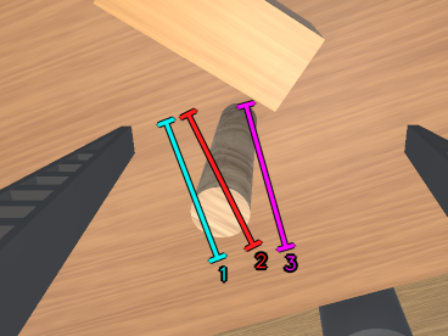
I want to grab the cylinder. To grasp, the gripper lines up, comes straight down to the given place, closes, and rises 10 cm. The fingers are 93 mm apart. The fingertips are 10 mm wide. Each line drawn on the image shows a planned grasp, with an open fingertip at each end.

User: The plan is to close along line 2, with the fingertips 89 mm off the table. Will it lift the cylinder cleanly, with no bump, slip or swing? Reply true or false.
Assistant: true
